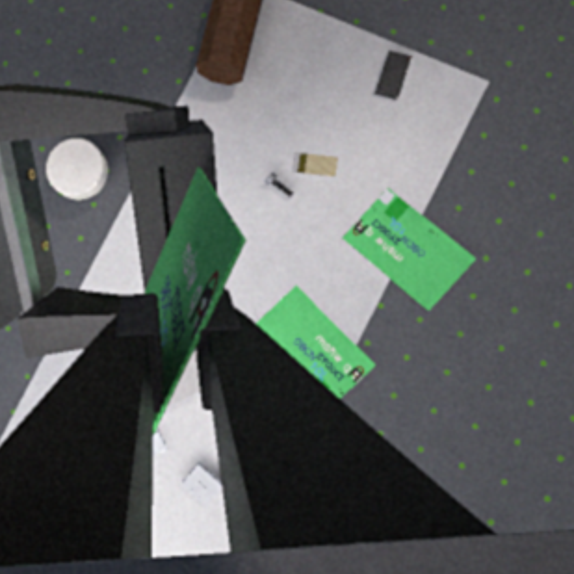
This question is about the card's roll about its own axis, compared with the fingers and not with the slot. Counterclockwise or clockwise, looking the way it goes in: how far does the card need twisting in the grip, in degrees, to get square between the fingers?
counterclockwise, 26 degrees
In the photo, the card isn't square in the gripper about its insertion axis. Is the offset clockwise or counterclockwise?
Clockwise
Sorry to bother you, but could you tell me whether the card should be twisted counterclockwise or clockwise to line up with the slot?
Counterclockwise
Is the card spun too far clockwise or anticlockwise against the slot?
clockwise
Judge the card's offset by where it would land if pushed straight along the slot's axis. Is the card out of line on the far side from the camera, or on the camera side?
On the camera side, 3 mm.
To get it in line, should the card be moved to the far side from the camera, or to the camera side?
To the far side from the camera, 3 mm.
